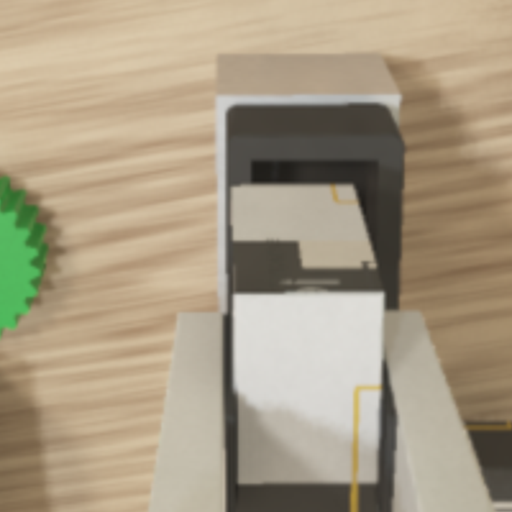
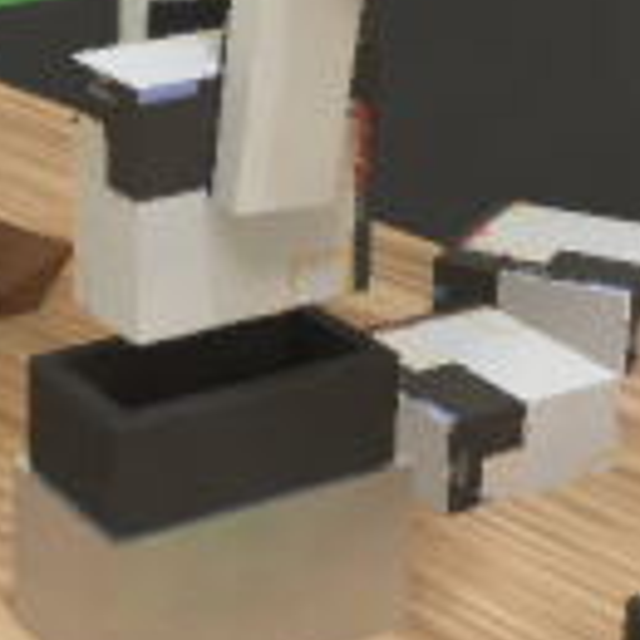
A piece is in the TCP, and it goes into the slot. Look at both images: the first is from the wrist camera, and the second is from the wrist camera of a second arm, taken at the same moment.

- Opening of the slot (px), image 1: (313,281)
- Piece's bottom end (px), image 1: (291,305)
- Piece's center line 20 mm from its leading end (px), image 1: (299,376)
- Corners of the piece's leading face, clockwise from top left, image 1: (232,185), (352,184), (347,419), (233,419)
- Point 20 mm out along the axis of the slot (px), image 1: (323,344)
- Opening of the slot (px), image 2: (212,355)
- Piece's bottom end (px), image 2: (222,297)
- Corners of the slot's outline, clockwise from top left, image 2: (57,360), (289,304), (366,350), (126,412)
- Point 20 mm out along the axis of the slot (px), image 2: (213,219)
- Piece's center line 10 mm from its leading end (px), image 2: (223,227)
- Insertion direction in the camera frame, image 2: [0.03, 0.93, 0.36]
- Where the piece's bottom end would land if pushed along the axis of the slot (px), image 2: (221,367)
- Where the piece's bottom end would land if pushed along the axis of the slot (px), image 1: (287,275)
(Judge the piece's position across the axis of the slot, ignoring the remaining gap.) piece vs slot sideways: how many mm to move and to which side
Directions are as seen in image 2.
1.2 mm, left
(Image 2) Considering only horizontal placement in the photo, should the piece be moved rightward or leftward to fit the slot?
It should be moved leftward.
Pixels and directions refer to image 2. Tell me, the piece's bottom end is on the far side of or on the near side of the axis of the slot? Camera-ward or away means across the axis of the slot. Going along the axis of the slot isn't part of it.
Near side
